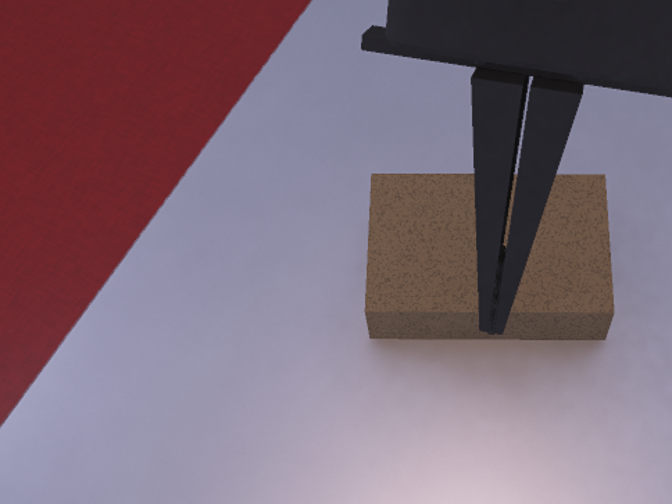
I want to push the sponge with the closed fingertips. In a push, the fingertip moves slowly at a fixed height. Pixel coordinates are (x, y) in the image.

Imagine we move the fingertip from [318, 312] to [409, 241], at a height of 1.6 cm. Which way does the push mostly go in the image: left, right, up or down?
right

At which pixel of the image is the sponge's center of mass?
[487, 256]

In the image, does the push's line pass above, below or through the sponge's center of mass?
Above it

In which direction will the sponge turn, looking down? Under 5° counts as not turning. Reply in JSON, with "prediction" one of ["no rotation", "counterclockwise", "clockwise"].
{"prediction": "clockwise"}
